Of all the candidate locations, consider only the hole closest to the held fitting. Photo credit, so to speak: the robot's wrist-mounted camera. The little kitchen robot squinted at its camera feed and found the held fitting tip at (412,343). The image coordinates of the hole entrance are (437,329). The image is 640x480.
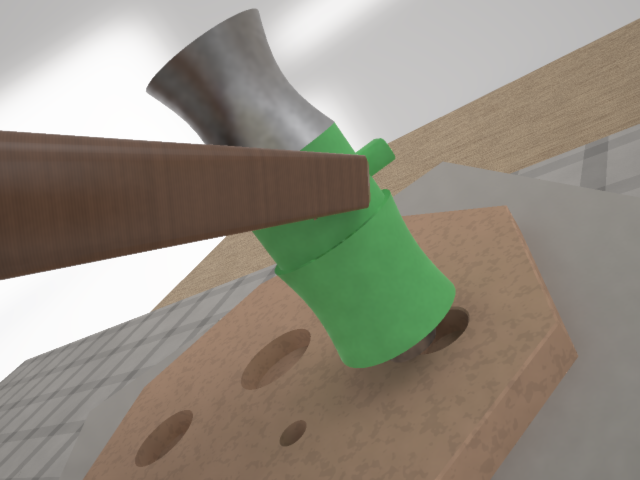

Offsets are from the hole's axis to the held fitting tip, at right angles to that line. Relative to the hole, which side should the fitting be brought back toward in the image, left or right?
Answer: Right
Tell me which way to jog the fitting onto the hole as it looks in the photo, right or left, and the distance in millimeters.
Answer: Right, 5.0 millimeters
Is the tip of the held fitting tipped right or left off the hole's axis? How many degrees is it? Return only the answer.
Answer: Right, 1°
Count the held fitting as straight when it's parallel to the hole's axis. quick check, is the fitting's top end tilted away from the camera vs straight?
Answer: yes
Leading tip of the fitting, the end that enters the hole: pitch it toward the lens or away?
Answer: Away
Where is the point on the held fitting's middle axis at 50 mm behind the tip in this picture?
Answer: (240,104)
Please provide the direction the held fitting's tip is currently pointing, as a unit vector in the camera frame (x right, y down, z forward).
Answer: [0.58, 0.79, 0.20]
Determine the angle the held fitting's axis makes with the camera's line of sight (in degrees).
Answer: 64°
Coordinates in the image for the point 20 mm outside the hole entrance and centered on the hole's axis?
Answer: (378,240)
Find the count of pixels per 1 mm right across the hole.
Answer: 5.7
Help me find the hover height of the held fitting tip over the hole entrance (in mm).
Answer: 0.5 mm
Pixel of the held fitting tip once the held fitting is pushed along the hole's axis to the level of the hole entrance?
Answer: (413,345)
